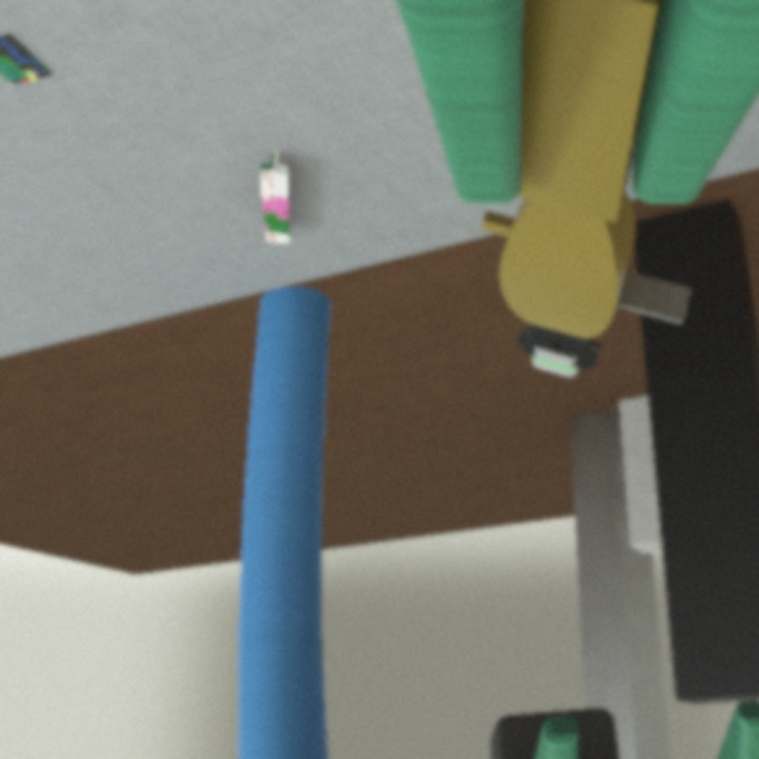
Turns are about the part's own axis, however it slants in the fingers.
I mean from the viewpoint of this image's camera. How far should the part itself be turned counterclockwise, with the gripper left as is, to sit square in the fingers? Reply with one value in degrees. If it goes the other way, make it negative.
17
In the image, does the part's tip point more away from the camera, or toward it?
Away
